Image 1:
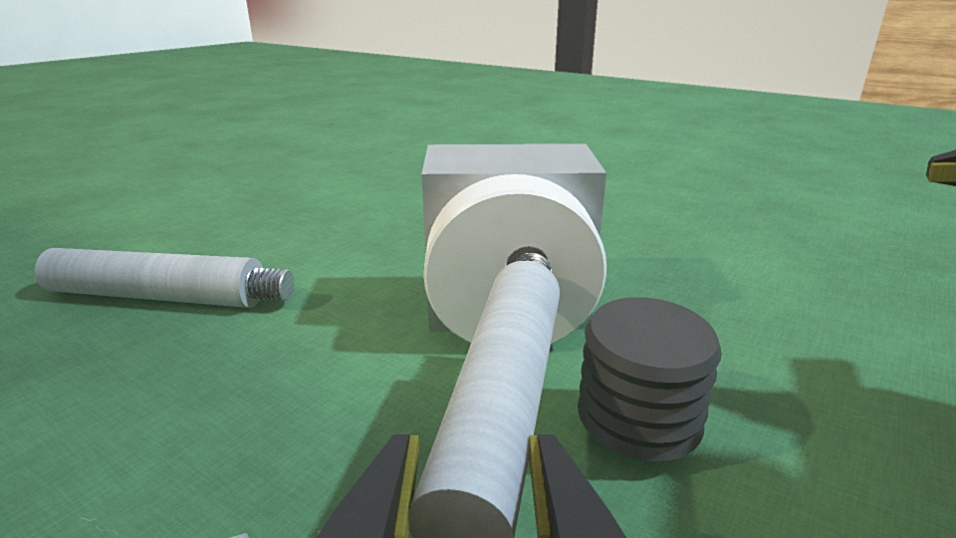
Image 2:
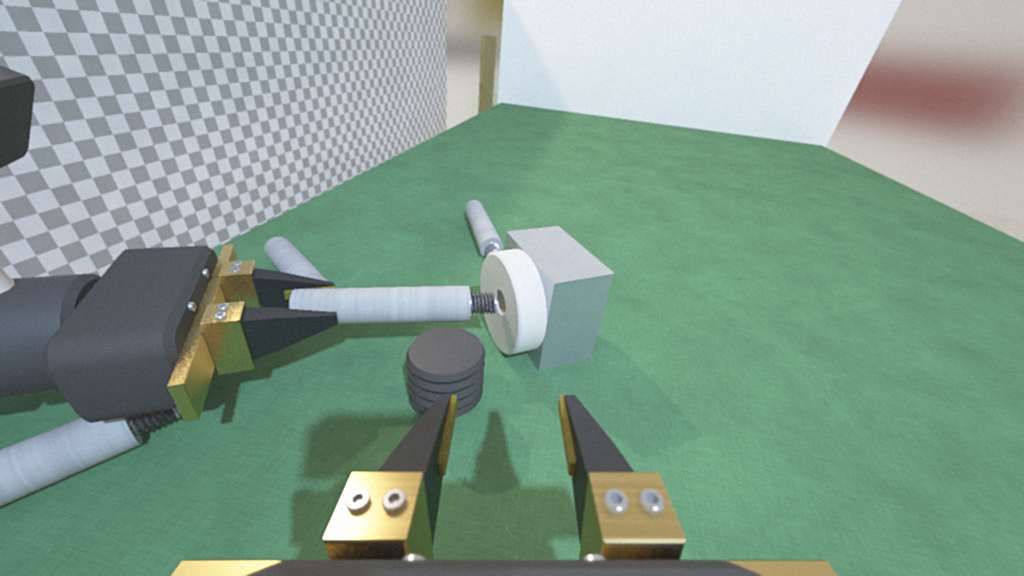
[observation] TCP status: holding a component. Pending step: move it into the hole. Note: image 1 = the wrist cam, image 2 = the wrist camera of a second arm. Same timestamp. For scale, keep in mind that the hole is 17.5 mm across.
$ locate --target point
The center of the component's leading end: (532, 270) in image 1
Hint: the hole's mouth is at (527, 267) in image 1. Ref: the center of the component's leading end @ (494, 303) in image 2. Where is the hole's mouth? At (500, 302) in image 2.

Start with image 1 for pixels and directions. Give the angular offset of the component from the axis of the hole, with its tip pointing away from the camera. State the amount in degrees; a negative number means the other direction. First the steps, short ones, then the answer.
Tip at (532, 270)
50 mm back along its center line: (513, 335)
If it were straight, that would be at (547, 340)
The difference has a component of 9.4 px towards the camera
At about 2.59 px/mm, that's 9.4 / 2.59 = 3.6 mm
Its back end leans asin(3.6 / 50) = 4° that way, so its tip points away from the camera
Answer: 4
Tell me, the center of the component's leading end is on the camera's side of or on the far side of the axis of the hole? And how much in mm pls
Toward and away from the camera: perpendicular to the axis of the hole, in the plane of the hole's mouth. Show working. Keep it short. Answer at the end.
Image 1: tip at (532, 270), hole at (527, 267)
Image 2: tip at (494, 303), hole at (500, 302)
Let g be the gap along the axis, d the offset away from image 1's camera, and s the offset to the right in image 1
s ≈ 1.5 mm
In image 1 it looks 1.4 mm out along the axis: 0.46 g + 0.89 d - 0.01 s = 1.4
In image 2 it looks 4.0 mm out along the axis: 0.94 g + 0.15 d - 0.32 s = 4.0
Solving: g = 4.9 mm, d = -1.0 mm
Answer: 1.0 mm to the camera's side
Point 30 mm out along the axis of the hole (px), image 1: (535, 304)
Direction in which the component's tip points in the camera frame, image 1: [0.20, -0.42, 0.88]
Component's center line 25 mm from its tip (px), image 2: (459, 303)
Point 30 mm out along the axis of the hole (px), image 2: (459, 309)
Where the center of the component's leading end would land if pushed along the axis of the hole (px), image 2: (501, 301)
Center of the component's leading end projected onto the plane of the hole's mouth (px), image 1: (530, 264)
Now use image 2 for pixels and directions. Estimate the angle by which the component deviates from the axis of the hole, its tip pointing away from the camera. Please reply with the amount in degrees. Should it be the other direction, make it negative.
-9
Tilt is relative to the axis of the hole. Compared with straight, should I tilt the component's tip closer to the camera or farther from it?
Farther from the camera.
